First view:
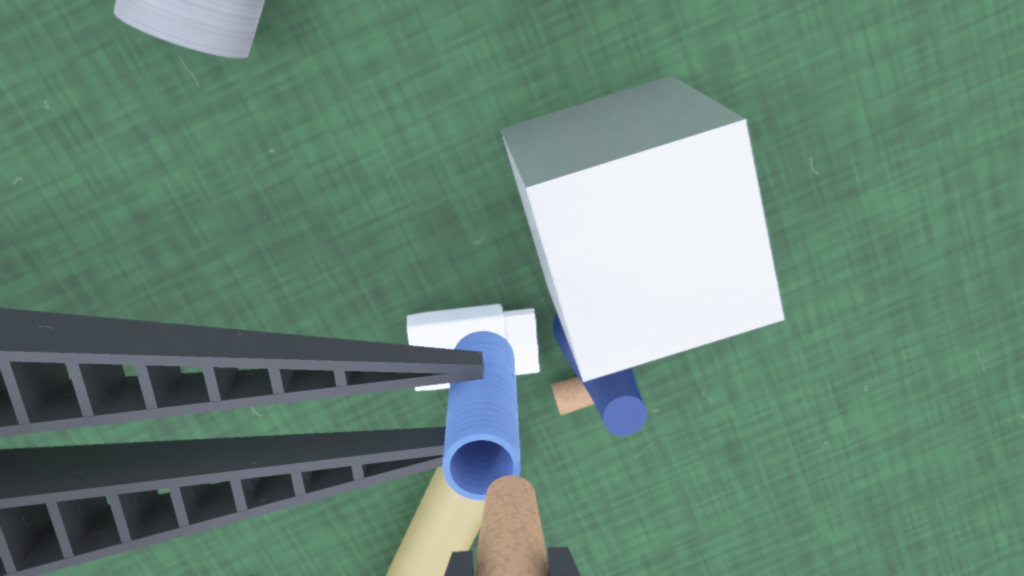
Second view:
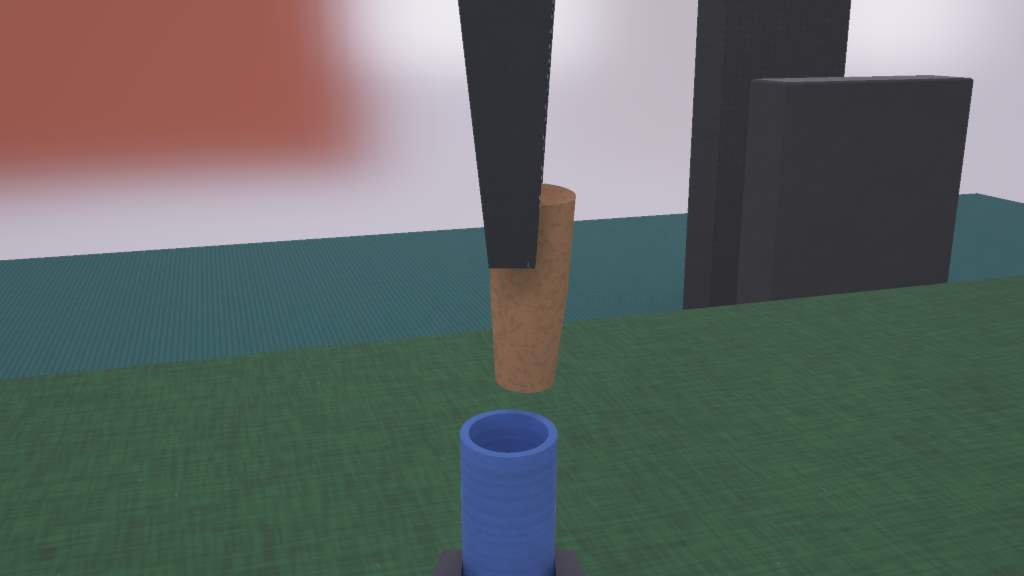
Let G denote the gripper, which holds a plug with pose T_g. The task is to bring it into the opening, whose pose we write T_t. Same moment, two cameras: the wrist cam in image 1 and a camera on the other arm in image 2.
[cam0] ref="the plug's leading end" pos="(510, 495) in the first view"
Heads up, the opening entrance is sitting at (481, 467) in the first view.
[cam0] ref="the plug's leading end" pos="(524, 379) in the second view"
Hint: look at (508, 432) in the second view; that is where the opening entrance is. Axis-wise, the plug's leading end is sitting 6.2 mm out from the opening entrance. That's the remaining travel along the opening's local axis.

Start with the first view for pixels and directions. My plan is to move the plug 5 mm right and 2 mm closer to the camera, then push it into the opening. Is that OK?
Not yet. That move goes the wrong way. Tilt the plug's tail end 2 degrees closer to the camera, pivoting on its tip. Move the plug 5 mm left and 2 mm closer to the camera. Then slide it straight in.
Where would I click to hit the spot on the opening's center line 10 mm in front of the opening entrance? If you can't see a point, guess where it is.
(481, 499)
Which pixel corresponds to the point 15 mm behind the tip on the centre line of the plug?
(511, 552)
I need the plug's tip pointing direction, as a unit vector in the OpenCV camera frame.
[-0.01, -0.41, 0.91]
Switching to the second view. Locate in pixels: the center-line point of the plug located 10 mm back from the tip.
(527, 317)
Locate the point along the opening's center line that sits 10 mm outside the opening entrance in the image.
(508, 370)
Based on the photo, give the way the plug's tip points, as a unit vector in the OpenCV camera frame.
[-0.04, 0.93, 0.36]
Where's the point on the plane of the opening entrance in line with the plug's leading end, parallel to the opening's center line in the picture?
(524, 416)
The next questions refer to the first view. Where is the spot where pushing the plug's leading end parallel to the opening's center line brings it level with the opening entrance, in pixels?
(510, 476)
